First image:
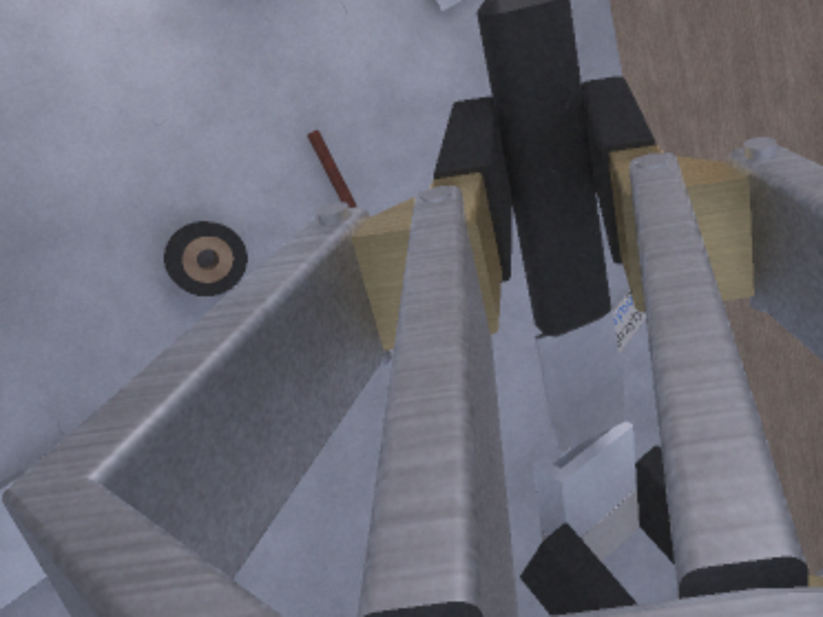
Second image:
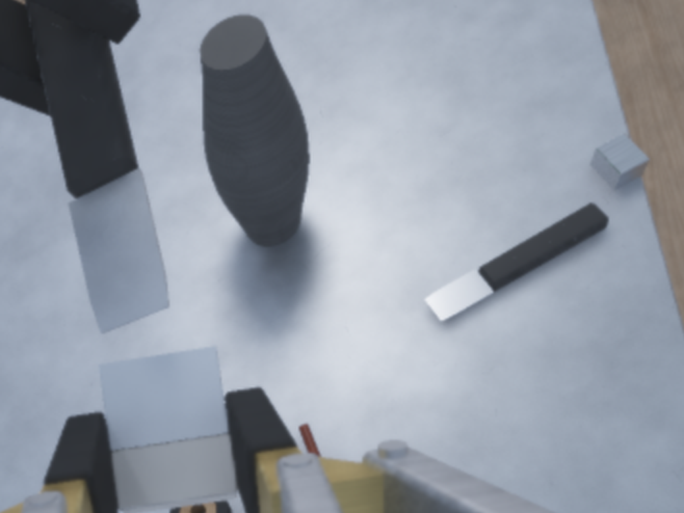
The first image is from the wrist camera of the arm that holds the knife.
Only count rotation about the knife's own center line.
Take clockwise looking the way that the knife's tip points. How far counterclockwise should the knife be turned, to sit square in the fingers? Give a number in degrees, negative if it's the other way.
-24.9

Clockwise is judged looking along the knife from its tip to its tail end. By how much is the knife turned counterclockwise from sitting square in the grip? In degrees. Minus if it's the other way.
-24.9

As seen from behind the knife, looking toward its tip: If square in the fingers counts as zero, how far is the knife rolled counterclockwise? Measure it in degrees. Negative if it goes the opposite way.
24.9

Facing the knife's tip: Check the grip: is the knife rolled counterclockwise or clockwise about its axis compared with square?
Clockwise
